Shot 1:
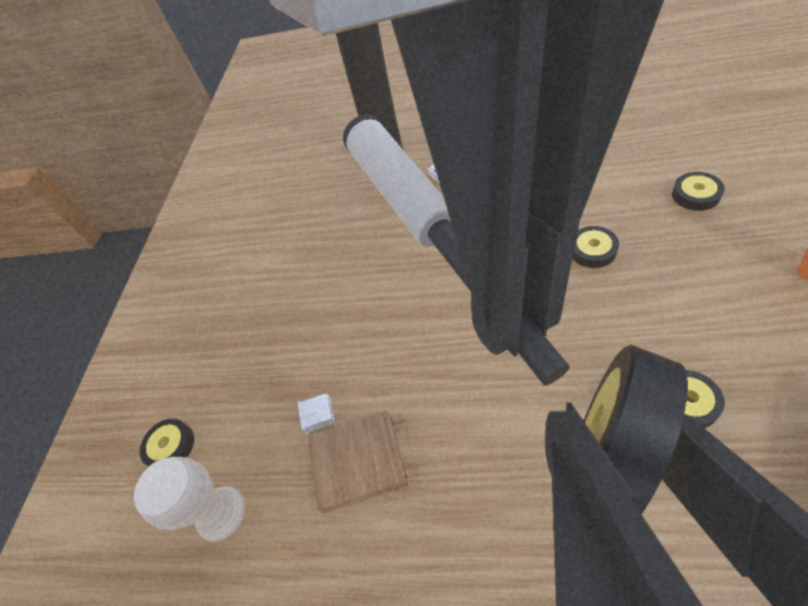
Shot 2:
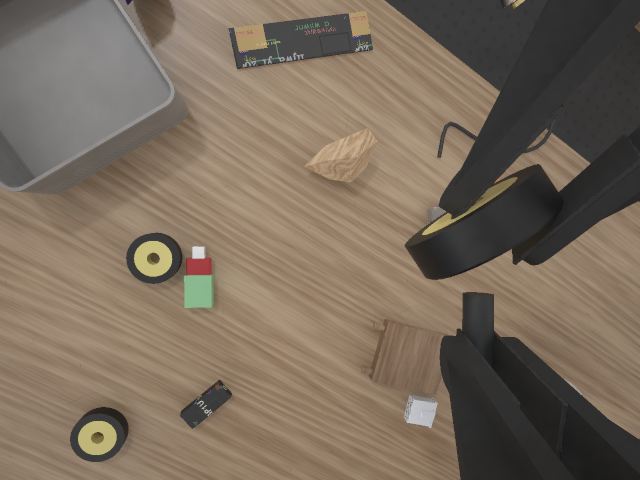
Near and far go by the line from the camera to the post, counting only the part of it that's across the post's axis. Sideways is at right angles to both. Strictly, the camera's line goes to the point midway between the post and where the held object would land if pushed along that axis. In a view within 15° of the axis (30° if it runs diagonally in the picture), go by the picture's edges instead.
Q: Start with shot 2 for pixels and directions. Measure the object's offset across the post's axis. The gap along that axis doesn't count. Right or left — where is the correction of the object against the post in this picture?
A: Left
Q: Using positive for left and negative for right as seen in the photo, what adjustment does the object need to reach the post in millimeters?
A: +3 mm
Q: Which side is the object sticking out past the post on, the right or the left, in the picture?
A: right
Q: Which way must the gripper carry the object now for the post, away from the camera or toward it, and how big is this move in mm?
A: Away from the camera, 2 mm.
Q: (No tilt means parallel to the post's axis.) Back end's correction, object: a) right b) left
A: a
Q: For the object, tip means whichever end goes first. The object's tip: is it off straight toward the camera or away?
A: Away, by 15.0°.
